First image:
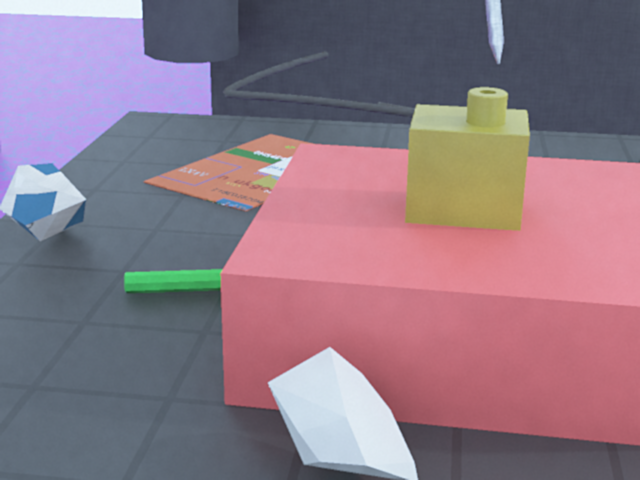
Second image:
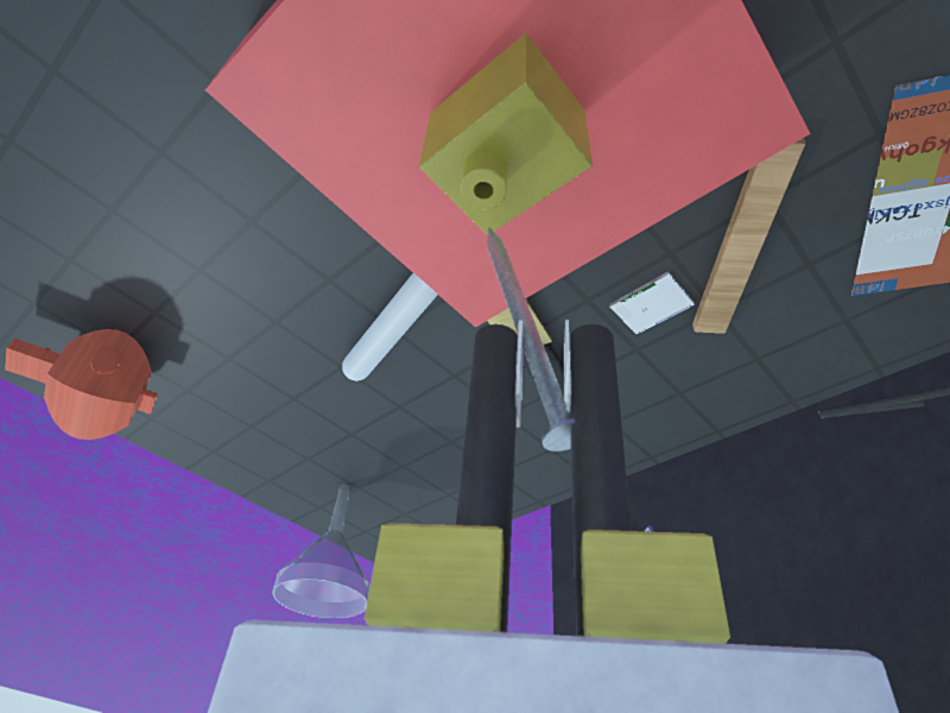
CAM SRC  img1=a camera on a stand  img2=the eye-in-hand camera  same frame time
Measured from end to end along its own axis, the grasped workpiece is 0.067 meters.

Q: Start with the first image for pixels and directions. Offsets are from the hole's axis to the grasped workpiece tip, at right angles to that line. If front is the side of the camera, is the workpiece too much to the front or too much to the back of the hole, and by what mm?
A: Too much to the back, 6.1 mm.
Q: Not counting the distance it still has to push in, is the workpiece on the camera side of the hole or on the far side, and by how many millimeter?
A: On the far side, 6.1 mm.
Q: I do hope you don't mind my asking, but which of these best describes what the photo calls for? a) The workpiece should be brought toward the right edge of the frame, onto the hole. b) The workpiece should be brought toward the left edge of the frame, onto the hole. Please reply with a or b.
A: b
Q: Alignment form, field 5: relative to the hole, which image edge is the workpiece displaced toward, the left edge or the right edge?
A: Right edge
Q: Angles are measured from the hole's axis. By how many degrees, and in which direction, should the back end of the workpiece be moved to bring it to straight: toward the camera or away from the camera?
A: 13°, toward the camera
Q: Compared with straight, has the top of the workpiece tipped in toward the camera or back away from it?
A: It has tipped 13 degrees back away from the camera.
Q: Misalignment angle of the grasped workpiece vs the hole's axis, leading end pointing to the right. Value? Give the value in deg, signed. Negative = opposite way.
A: 10
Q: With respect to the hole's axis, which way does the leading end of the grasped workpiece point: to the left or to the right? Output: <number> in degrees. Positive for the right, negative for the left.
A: 10
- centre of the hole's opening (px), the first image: [487, 92]
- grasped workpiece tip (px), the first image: [498, 63]
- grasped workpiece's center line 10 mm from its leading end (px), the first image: [495, 32]
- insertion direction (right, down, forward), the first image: [-0.01, 0.92, 0.39]
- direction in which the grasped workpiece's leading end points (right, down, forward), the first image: [0.12, 0.98, 0.14]
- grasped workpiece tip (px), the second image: [489, 228]
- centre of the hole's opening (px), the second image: [483, 190]
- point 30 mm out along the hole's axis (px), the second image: [477, 260]
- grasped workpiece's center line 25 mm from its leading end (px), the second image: [513, 293]
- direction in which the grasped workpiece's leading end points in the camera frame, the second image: [-0.22, -0.75, 0.62]
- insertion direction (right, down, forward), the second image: [0.05, -0.73, 0.68]
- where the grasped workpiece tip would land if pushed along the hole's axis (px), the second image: [490, 211]
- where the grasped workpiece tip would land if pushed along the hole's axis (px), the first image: [496, 87]
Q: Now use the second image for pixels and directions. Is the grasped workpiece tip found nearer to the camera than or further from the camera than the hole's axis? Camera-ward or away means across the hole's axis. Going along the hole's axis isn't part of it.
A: further
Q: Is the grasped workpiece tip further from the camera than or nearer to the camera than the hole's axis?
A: further
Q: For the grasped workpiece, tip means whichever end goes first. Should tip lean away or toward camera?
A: away
